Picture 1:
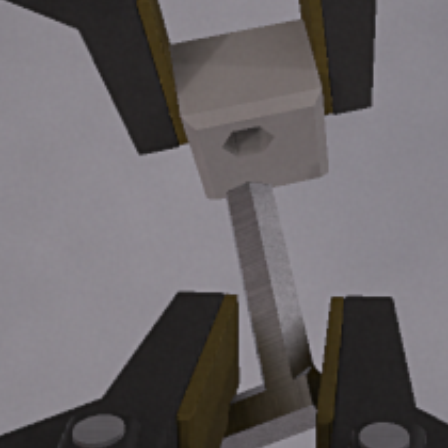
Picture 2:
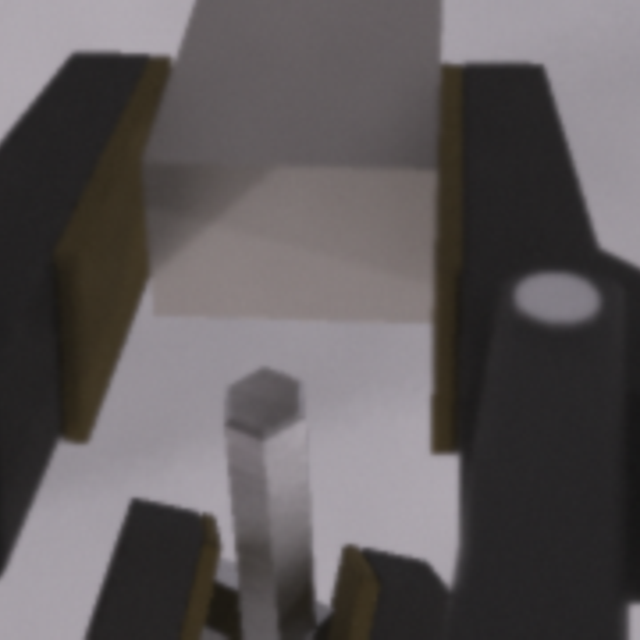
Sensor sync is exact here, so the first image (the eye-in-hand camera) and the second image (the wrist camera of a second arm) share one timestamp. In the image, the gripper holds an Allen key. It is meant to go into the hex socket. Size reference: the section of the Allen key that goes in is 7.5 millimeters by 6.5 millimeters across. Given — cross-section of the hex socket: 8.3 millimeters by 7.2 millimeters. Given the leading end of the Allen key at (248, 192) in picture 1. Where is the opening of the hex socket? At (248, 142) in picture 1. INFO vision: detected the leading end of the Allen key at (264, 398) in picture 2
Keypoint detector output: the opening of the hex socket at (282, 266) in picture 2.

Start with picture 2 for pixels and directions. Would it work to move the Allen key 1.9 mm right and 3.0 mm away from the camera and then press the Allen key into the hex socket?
Not yet. Swing the Allen key's tail end 3° toward the camera, pivoting on its leading end. Twist it 23° clockwise, as seen from its tail end. Then make that move, and push it straight in.

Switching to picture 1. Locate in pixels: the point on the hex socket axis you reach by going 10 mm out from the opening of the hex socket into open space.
(259, 196)

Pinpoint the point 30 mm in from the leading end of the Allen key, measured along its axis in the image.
(292, 396)

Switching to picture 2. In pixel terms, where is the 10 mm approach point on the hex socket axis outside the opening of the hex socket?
(285, 360)

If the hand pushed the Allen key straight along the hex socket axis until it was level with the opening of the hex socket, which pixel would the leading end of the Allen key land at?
(259, 295)

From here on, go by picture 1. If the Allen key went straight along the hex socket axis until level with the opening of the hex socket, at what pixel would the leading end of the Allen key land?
(236, 132)
